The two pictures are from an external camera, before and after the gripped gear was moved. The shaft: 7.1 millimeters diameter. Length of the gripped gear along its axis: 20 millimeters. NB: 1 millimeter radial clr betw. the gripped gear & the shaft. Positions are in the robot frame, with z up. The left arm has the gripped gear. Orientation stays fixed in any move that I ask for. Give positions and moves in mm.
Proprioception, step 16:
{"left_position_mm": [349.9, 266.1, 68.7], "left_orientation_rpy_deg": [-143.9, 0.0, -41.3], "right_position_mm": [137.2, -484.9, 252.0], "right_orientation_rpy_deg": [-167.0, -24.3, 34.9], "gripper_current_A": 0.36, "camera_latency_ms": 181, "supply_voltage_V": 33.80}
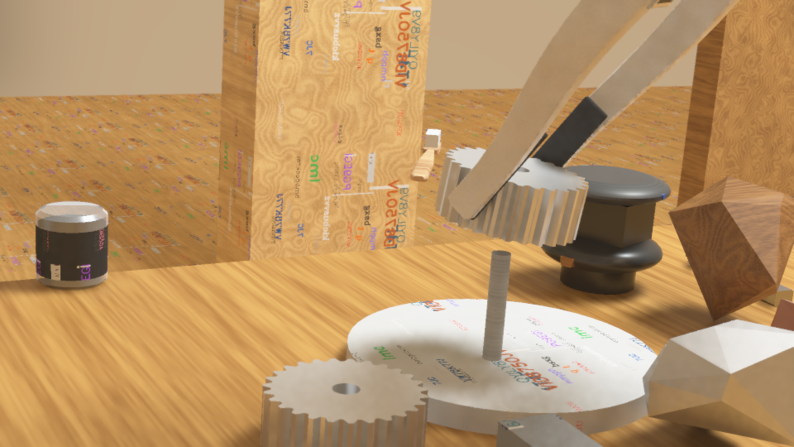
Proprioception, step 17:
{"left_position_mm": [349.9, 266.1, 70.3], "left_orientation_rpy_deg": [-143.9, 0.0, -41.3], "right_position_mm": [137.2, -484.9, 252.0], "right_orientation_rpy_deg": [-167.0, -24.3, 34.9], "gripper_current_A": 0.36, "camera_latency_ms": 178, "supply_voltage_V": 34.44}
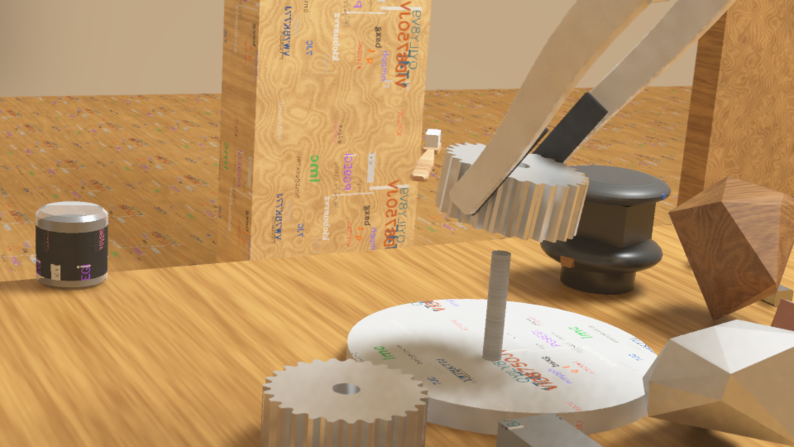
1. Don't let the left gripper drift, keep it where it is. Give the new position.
[349.9, 266.1, 70.3]
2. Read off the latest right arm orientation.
[-167.0, -24.3, 34.9]
